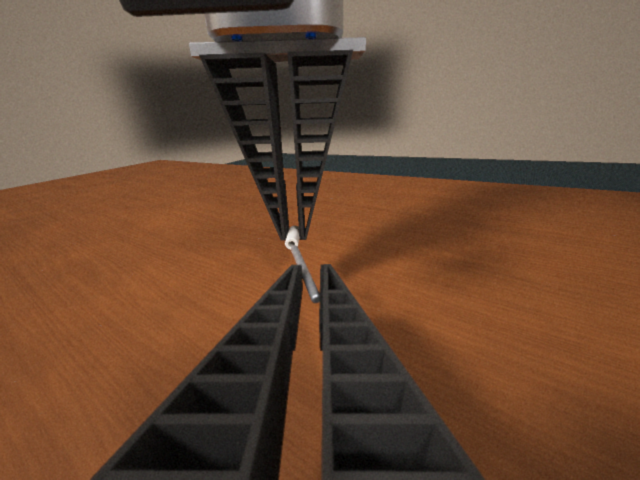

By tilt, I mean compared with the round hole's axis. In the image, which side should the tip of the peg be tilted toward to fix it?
Right
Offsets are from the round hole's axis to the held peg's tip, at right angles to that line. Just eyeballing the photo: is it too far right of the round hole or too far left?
It's too far right.
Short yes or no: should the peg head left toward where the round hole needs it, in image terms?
Yes
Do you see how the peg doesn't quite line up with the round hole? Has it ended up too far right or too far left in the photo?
It's ended up too far right.
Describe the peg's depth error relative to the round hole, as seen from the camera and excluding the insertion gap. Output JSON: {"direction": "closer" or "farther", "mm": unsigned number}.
{"direction": "closer", "mm": 7.5}
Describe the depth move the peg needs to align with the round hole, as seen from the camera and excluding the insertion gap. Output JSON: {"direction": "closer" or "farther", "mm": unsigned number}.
{"direction": "farther", "mm": 7.5}
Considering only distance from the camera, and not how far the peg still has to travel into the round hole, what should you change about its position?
Move it farther from the camera
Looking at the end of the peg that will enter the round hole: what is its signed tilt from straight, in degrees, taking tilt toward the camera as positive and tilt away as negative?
-6°
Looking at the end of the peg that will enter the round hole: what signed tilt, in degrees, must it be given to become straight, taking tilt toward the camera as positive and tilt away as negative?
6°
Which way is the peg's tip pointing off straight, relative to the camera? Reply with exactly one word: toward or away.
away
